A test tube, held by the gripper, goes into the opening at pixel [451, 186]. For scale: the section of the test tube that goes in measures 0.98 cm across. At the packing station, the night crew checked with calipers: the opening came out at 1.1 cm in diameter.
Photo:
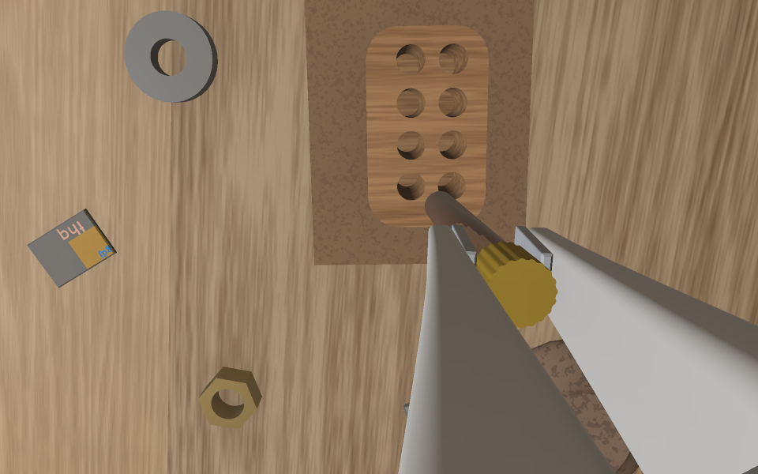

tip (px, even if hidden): [439, 205]
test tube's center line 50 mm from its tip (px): [469, 237]
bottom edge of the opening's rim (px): [451, 199]
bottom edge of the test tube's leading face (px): [439, 219]
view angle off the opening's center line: 10°
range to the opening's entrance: 23.9 cm
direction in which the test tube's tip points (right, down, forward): [-0.05, -0.21, 0.98]

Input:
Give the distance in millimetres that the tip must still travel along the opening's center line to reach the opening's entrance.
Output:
Unclear from nearly end-on: probably 25 to 50 mm. A look from the side would settle it.
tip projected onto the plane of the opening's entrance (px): [428, 187]
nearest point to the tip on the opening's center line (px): [467, 203]
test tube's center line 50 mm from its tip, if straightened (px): [458, 239]

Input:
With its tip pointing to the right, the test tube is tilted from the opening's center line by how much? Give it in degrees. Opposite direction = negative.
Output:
-3

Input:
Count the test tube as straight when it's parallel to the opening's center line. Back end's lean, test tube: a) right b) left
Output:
a

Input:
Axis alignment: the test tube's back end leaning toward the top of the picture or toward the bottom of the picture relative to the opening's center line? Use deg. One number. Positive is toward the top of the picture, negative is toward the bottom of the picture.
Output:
0

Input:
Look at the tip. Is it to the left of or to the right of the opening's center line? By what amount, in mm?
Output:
left, 9.1 mm

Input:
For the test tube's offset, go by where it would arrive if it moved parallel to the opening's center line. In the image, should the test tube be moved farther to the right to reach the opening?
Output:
Yes
